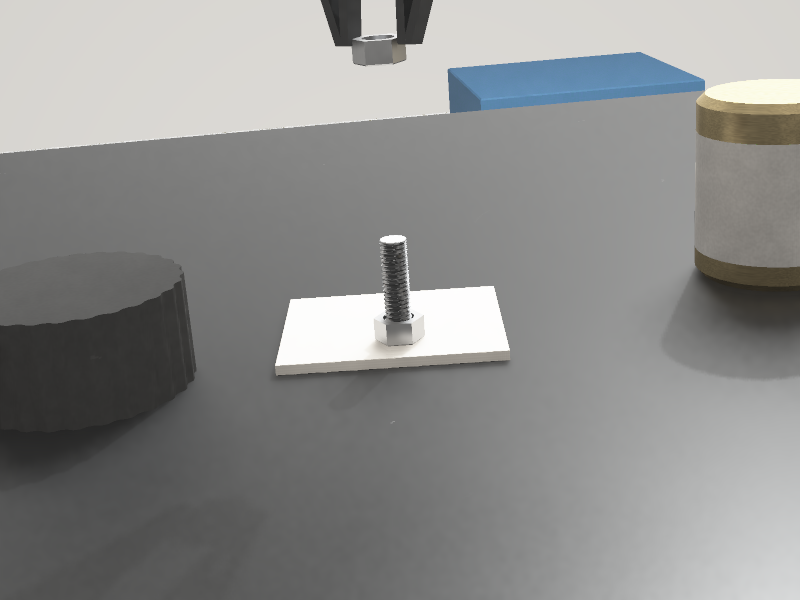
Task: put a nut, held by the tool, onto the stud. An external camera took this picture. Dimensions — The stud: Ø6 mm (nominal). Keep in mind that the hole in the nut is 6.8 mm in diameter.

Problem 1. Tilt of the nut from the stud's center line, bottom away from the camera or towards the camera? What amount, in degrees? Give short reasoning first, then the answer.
If it were straight, the nut would be seen about 82° from end-on
It's seen about 82° from end-on
Its upper end leans 82 - 82 = 0°
Answer: 0 degrees
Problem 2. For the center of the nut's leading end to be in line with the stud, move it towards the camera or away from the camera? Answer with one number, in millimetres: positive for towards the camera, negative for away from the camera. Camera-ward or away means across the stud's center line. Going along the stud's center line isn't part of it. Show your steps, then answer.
Bottom at (379, 62), stud at (392, 238)
Gap along the axis ≈ 37.3 mm
Pushed straight on, it lands at (392, 235)
Its miss has a component of 3.0 px away from the camera
Scale that way ≈ 1.29 px/mm
Offset = 3.0 / 1.29 = 2.3 mm
Answer: 2.3
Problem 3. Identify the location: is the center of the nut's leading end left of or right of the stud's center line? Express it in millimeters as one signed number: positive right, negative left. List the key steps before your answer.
Bottom at (379, 62), stud at (392, 238)
Gap along the axis ≈ 37.3 mm
Pushed straight on, it lands at (392, 235)
Its miss has a component of 0.2 px left
Scale that way ≈ 4.64 px/mm
Offset = 0.2 / 4.64 = 0.0 mm
Answer: 0.0
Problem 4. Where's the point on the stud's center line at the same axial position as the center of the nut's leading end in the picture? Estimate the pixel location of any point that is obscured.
(380, 63)
